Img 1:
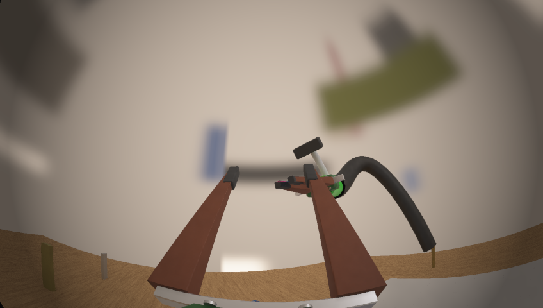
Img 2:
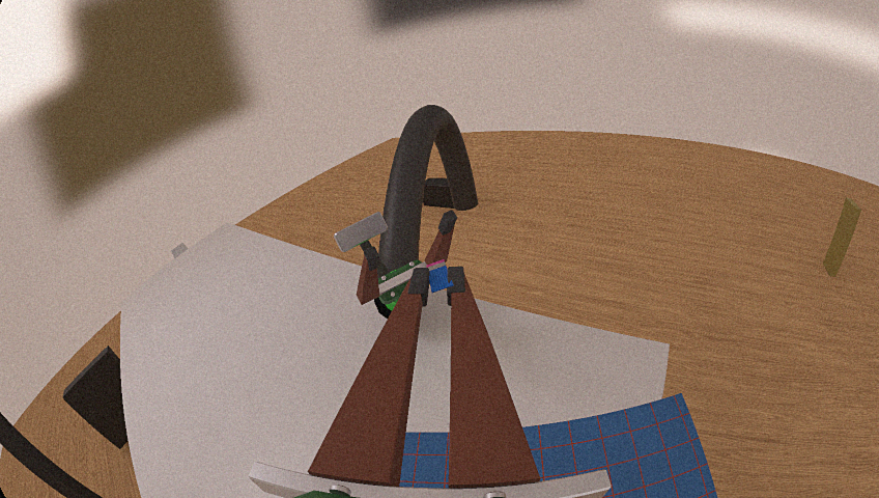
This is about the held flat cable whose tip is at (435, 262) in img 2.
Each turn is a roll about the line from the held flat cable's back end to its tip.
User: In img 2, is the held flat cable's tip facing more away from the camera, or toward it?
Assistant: away
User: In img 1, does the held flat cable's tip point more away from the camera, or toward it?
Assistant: toward
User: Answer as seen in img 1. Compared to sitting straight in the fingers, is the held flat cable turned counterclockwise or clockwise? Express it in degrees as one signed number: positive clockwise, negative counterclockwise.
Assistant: 15
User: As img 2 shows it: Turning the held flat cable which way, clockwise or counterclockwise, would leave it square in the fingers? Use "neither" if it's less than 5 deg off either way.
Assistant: clockwise
